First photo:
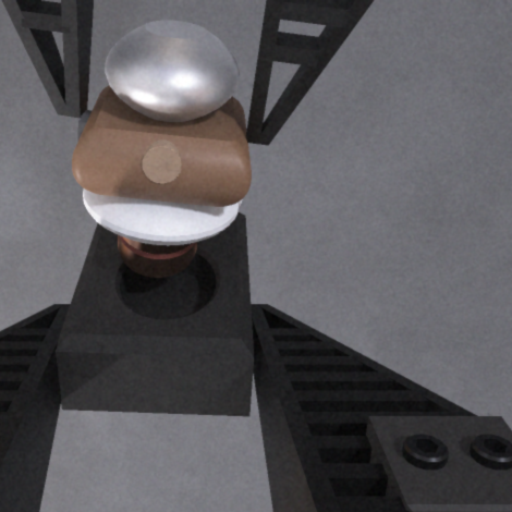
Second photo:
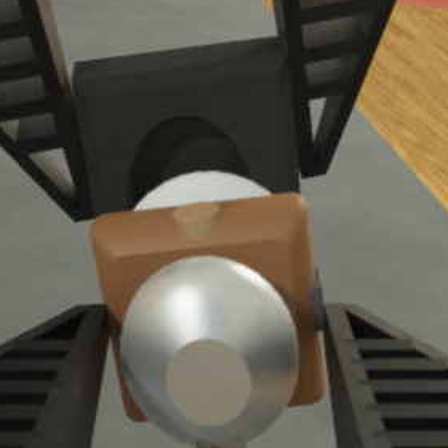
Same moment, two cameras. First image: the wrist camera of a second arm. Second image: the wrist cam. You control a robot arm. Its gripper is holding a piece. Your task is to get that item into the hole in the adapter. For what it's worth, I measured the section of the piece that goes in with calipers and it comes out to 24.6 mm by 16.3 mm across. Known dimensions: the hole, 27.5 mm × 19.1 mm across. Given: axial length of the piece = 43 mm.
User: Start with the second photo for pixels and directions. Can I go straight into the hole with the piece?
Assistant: Not yet. Tilt the piece's rear end 5.6° right, pivoting on its tip. Move the piece 2.4 mm left and 8.2 mm towards the camera. Then push it straight in.
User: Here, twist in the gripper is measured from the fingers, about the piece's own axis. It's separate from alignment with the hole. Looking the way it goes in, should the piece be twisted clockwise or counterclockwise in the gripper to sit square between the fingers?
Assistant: It should be twisted clockwise in the gripper.
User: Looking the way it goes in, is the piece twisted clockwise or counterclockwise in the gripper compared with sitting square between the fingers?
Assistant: It's twisted counterclockwise in the gripper.
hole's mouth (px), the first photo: [168, 277]
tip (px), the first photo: [157, 247]
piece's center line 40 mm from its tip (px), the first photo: [174, 48]
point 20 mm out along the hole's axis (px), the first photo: [166, 183]
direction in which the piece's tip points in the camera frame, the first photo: [-0.09, 0.83, 0.55]
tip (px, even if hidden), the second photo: [214, 248]
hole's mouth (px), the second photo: [191, 201]
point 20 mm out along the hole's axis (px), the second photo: [199, 248]
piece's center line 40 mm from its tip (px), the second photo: [209, 370]
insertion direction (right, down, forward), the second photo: [-0.09, -0.41, 0.91]
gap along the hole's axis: 2.2 mm
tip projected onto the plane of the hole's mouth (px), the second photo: [213, 243]
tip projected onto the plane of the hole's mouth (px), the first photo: [157, 256]
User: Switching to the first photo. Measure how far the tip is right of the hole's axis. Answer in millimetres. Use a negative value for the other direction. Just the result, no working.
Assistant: -2.1
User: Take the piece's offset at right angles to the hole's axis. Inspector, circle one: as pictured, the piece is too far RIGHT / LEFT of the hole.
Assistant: Left
